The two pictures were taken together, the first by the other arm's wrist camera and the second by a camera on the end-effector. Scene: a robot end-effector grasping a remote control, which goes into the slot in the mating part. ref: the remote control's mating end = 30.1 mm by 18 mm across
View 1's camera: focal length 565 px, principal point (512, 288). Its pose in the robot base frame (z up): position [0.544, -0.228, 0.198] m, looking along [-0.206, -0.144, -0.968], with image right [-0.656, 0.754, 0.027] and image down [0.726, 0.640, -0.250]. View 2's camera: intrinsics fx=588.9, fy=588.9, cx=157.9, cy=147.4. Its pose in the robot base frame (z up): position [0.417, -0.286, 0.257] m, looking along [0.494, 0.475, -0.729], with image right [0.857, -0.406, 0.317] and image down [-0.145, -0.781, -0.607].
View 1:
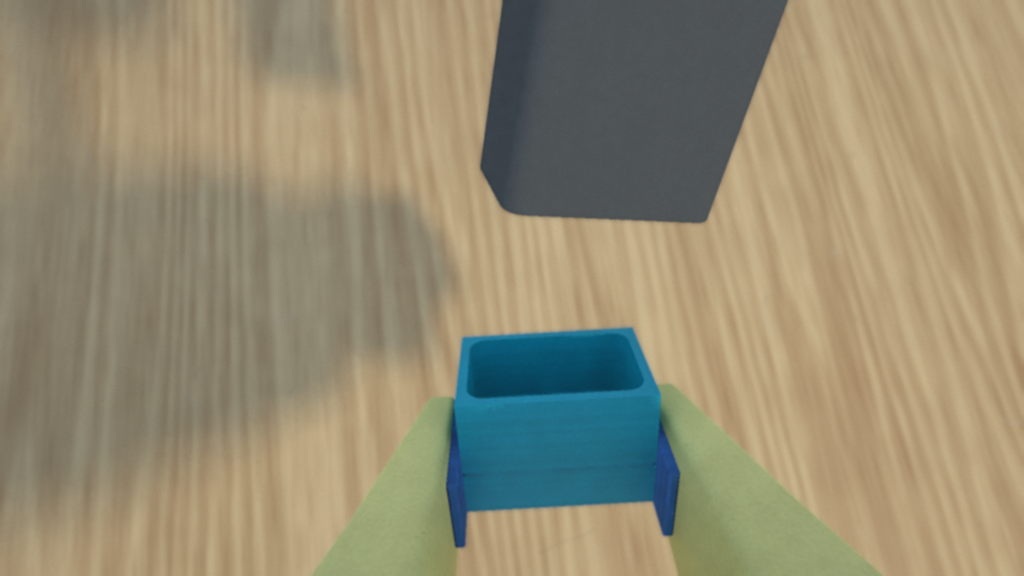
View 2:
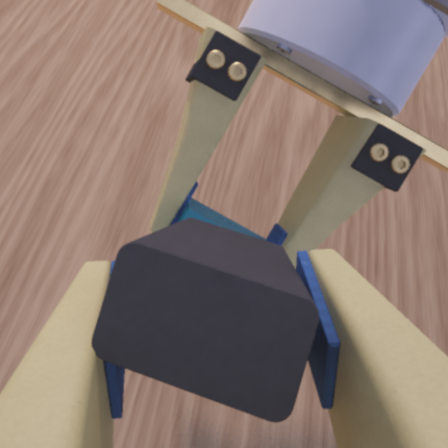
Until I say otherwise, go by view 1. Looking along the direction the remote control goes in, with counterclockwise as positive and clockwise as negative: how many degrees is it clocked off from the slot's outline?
13°
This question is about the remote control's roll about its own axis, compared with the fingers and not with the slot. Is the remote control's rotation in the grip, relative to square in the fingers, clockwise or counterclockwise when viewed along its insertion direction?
Clockwise
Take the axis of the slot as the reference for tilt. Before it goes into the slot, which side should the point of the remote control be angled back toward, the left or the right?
It should be angled back toward the right.
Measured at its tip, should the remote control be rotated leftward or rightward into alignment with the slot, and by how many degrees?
Rightward, 13°
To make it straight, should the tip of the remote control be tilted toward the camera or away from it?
The tip should be tilted 4° toward the camera.
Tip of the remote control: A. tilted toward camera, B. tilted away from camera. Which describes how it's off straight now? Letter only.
B
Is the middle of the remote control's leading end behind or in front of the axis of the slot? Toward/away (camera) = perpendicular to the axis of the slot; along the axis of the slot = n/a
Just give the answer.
in front
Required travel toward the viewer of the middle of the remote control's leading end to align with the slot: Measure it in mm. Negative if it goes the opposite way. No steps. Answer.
-9
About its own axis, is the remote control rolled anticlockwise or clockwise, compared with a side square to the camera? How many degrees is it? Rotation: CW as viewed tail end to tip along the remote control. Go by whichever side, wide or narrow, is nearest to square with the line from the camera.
26° anticlockwise
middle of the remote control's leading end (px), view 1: (590, 192)
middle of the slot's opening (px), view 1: (551, 363)
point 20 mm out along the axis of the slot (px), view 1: (549, 264)
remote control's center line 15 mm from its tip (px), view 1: (617, 85)
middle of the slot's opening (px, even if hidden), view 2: (217, 261)
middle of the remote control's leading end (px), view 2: (226, 262)
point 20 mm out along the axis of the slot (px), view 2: (222, 281)
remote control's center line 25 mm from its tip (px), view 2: (221, 274)
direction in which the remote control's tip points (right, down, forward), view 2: [0.16, 0.07, 0.99]
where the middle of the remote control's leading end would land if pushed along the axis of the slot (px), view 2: (216, 230)
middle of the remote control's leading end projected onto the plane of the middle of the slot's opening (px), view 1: (589, 391)
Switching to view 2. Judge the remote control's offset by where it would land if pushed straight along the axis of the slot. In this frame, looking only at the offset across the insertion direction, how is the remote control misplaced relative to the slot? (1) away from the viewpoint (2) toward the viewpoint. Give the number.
2
